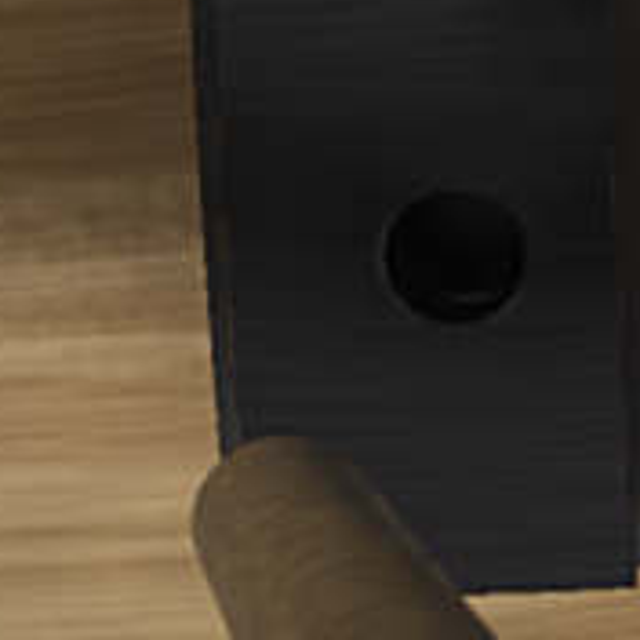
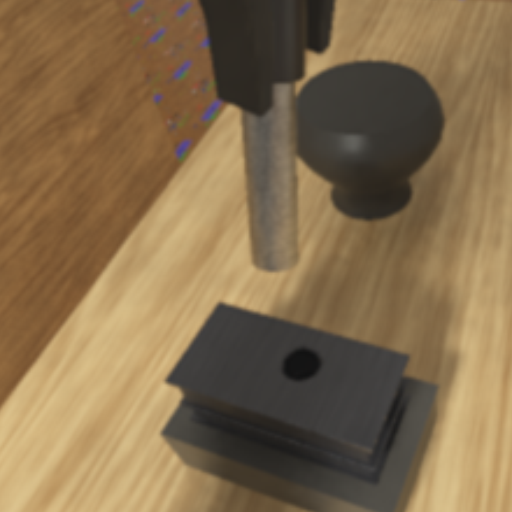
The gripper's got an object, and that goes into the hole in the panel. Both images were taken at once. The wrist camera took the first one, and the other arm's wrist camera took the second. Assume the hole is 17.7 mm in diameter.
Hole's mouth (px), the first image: [453, 259]
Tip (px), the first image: [285, 523]
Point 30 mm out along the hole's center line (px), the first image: [433, 306]
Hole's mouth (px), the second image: [300, 363]
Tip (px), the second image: [275, 260]
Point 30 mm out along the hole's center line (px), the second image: [289, 323]
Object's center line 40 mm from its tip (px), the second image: [269, 139]
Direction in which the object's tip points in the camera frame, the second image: [-0.06, 0.81, 0.58]
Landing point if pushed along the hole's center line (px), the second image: [310, 383]
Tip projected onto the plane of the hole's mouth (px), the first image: [390, 327]
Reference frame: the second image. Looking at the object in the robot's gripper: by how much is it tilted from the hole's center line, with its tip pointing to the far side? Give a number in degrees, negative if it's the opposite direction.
-15
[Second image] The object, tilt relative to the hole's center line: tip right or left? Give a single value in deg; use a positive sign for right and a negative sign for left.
-12
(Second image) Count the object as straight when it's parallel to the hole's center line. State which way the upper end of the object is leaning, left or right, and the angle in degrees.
Right, 12 degrees
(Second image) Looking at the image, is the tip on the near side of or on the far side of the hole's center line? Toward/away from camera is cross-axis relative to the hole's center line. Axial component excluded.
Near side
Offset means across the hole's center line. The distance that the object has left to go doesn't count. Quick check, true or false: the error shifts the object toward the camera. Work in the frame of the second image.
True
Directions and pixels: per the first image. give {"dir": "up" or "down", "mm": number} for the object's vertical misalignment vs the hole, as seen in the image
{"dir": "down", "mm": 9}
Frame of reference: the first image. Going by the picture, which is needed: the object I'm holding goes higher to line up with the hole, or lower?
higher
